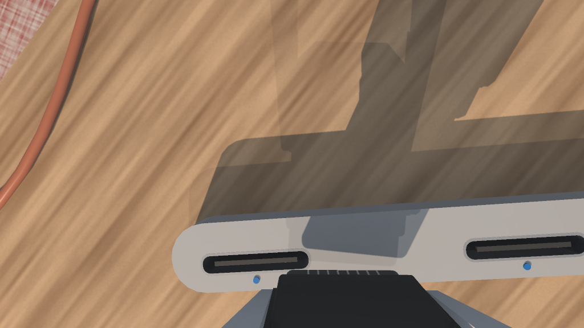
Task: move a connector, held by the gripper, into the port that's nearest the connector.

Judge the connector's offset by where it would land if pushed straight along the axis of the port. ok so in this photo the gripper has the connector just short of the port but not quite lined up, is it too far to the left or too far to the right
too far to the right

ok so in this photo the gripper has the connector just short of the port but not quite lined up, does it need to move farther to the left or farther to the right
farther to the left

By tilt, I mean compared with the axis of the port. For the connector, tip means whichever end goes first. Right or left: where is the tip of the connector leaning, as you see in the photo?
left

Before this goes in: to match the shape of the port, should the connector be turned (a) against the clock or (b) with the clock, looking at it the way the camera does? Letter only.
a

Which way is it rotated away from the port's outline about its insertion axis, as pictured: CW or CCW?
CW

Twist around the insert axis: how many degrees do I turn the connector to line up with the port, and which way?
4°, counterclockwise
